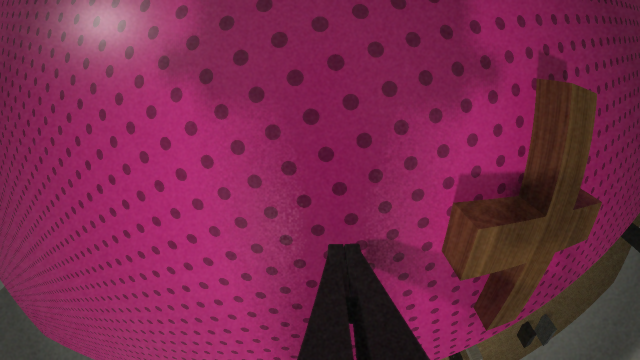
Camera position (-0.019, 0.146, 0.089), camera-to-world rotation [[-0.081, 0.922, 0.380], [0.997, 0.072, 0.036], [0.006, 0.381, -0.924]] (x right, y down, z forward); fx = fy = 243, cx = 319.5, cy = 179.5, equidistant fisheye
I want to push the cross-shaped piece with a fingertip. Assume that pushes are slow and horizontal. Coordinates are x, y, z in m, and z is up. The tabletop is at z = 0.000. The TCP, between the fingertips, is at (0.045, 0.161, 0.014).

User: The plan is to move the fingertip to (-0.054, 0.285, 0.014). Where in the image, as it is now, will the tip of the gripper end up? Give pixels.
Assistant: (591, 82)

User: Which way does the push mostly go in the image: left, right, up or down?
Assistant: right

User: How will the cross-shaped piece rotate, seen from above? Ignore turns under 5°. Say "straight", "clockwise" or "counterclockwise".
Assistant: clockwise
